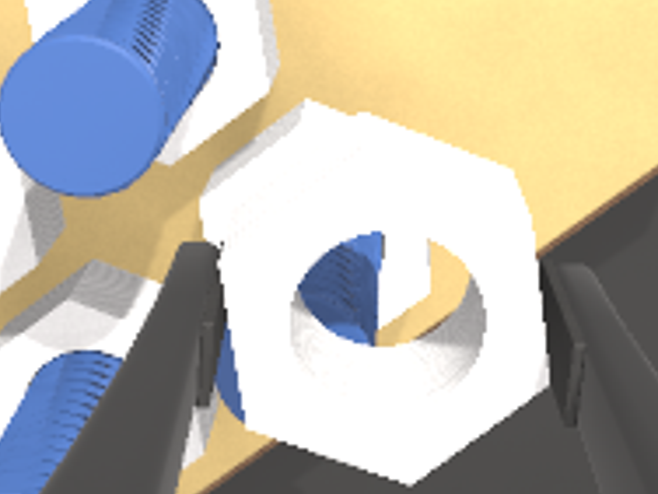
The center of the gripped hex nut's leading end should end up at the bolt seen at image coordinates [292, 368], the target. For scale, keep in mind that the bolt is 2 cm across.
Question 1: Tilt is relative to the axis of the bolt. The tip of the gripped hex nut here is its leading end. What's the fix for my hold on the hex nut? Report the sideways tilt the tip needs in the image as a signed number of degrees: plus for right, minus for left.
3°
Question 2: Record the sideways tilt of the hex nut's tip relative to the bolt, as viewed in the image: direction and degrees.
Left, 3°
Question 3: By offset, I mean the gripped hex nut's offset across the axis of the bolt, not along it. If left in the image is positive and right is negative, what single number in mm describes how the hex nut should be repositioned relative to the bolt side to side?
+8.9 mm
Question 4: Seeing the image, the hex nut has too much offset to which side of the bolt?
The right
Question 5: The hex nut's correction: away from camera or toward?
Away from the camera.
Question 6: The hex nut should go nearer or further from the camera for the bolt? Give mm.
Further, 15.6 mm.
